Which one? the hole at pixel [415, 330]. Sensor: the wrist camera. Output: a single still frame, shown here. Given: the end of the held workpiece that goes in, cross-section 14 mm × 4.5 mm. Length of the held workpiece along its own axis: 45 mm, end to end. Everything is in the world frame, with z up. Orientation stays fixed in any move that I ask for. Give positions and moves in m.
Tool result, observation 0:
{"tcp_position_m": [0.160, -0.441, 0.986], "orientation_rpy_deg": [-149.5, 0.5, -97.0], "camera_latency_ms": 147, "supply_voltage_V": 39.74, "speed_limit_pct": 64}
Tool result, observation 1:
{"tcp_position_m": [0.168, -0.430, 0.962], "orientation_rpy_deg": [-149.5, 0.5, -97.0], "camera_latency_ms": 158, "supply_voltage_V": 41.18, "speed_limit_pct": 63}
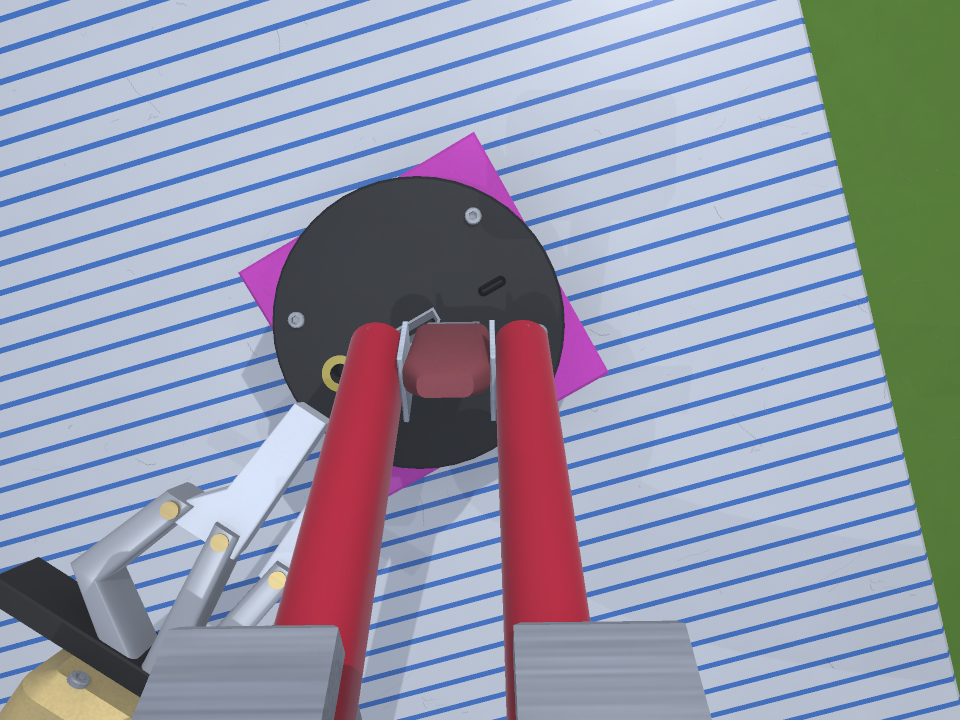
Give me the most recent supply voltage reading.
41.18 V

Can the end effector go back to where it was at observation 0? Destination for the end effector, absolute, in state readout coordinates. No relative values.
[0.160, -0.441, 0.986]
